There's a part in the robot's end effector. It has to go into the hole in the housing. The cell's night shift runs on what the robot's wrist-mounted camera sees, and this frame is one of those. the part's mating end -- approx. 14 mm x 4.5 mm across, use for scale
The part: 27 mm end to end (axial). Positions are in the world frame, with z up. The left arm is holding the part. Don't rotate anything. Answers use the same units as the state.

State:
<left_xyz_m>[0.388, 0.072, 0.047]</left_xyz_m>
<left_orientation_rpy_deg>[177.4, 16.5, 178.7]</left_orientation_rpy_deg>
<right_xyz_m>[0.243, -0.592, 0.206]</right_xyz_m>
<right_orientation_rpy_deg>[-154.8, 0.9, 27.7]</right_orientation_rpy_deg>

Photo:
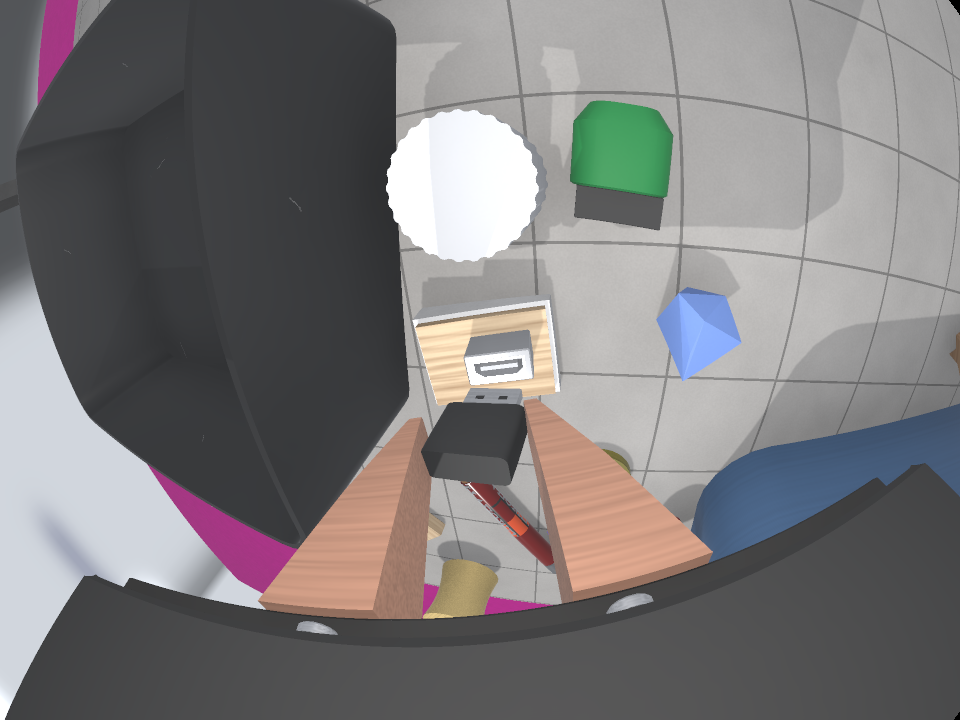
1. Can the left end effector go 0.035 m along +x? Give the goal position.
[0.423, 0.072, 0.047]

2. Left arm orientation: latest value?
[177.4, 16.5, 178.7]
